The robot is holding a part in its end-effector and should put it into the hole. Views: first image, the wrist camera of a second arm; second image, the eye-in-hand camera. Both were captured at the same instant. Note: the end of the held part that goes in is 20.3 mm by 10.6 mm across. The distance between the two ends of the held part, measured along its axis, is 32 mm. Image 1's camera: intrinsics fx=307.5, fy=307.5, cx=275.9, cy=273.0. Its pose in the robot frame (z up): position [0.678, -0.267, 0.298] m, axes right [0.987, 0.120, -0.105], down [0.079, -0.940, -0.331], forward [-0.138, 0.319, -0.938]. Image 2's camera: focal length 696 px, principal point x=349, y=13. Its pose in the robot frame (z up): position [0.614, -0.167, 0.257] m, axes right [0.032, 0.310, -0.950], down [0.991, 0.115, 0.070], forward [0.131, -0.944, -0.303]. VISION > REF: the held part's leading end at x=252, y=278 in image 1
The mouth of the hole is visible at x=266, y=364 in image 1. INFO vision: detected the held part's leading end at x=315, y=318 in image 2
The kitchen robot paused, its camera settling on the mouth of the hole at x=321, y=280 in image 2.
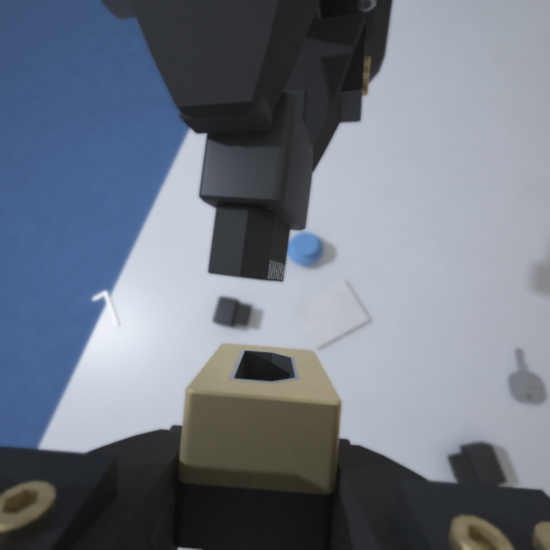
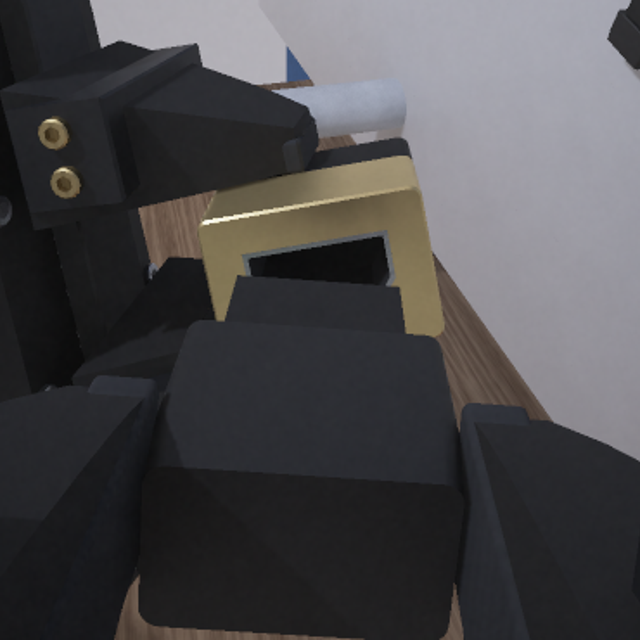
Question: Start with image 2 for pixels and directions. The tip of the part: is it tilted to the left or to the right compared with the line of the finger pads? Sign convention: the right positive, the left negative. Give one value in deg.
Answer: 0

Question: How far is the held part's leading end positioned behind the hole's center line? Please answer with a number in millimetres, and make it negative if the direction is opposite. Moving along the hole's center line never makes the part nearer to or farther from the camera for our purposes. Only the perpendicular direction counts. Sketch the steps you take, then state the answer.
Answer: Image 2: tip at x=315, y=318, hole at x=321, y=280
Image 1: tip at x=252, y=278, hole at x=266, y=364
Let g be the gap along the axis, d the offset away from image 2's camera, and s the offset to the right in image 2
s ≈ -0.5 mm
In image 2 it looks 4.4 mm out along the axis: 0.48 g + 0.88 d = 4.4
In image 1 it looks 17.3 mm out along the axis: 0.96 g - 0.07 d + 0.26 s = 17.3
Solving: g = 17.8 mm, d = -4.7 mm
Final answer: -4.7

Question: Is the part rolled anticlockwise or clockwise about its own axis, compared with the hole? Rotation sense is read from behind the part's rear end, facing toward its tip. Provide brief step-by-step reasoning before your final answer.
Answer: Across its tip, its midline runs from x=235, y=312 to x=395, y=323
Matched to the hole, that would run from x=236, y=331 to x=394, y=305
So it's rolled about 15° clockwise
Final answer: Clockwise

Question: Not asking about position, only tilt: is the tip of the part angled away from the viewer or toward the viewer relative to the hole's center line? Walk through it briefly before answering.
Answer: If it were straight, the part would be seen about 31° from end-on
It's seen about 34° from end-on
Its rear end leans 34 - 31 = 3° away from the viewer, so its tip points toward the viewer
Final answer: Toward

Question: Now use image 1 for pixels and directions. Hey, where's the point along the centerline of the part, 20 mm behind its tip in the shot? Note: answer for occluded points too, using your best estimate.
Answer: x=264, y=185

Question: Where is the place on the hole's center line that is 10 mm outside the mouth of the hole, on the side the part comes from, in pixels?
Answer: x=270, y=316

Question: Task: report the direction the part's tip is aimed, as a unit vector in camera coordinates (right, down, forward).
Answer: [-0.13, 0.99, -0.01]

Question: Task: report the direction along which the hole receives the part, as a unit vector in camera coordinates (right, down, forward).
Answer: [-0.08, 1.00, -0.01]

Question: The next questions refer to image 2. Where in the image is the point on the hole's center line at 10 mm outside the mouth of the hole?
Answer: x=319, y=318

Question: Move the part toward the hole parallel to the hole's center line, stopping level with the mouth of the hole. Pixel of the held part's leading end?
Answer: x=321, y=251

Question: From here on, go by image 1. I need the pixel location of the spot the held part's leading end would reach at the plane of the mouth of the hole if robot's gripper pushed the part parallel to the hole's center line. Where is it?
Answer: x=244, y=361

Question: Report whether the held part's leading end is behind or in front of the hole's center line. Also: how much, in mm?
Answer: Behind, 0.9 mm

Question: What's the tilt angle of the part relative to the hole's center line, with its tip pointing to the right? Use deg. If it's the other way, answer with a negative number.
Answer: -2

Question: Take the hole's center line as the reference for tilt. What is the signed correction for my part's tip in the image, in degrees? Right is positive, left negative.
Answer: 2°
